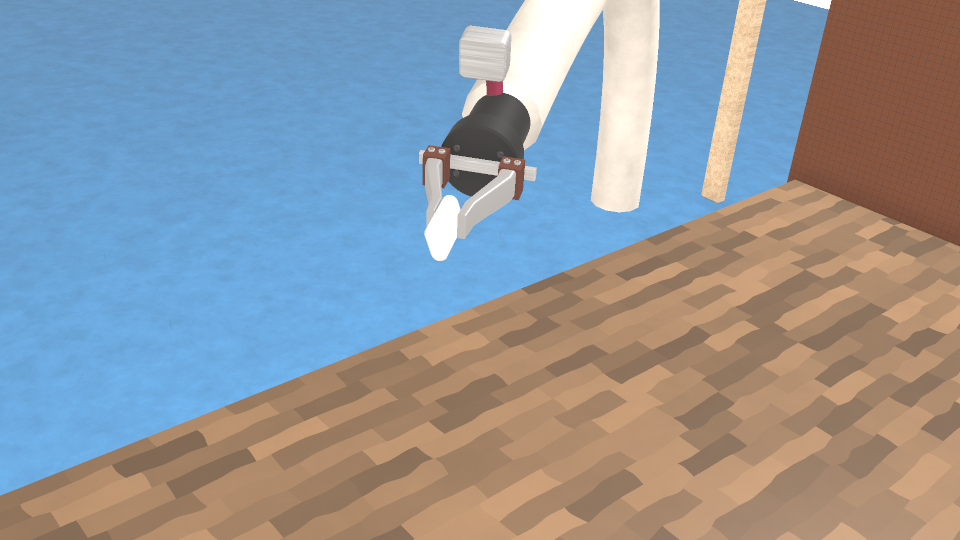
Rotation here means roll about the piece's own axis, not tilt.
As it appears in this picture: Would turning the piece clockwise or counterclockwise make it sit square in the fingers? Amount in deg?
18 degrees clockwise

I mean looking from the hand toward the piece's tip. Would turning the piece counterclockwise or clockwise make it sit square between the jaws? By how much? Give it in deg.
18 degrees counterclockwise

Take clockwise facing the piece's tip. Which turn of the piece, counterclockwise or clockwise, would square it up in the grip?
clockwise

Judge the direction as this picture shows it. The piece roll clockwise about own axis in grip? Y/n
no
